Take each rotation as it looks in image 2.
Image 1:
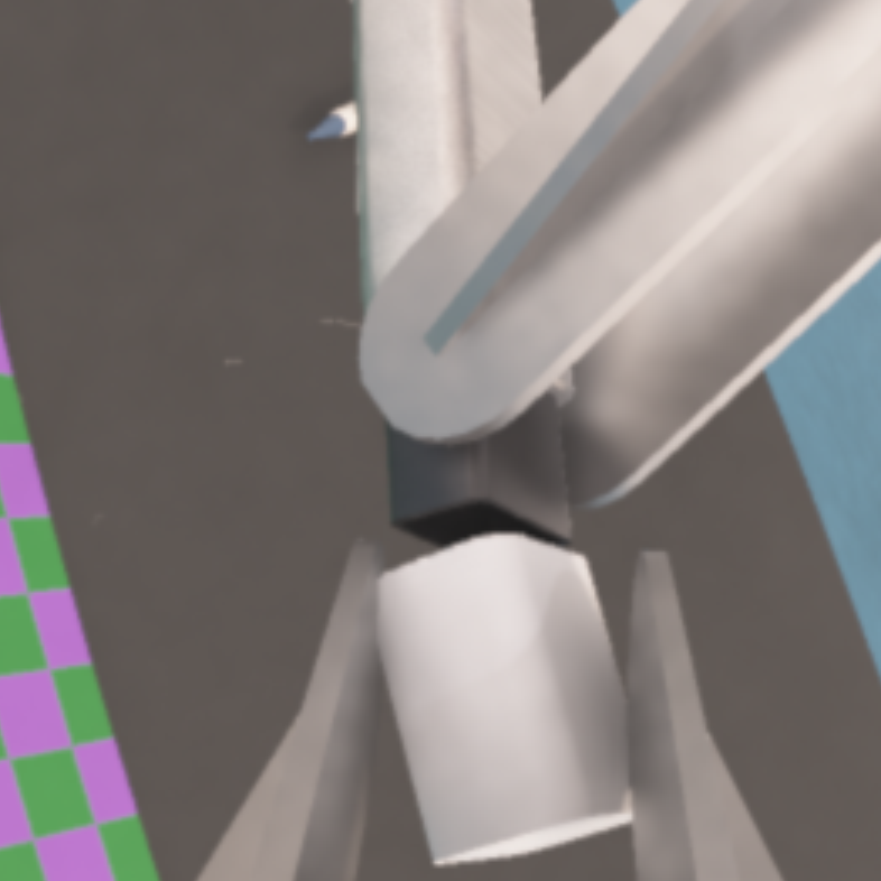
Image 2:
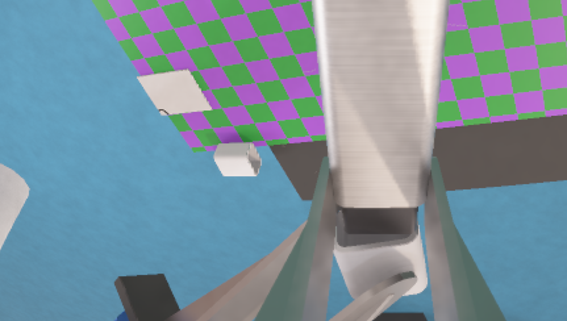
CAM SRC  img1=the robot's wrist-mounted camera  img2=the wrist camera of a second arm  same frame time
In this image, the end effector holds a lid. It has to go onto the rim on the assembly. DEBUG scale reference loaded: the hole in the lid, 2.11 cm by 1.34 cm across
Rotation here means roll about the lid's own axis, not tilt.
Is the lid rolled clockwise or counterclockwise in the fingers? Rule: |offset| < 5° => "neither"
Clockwise
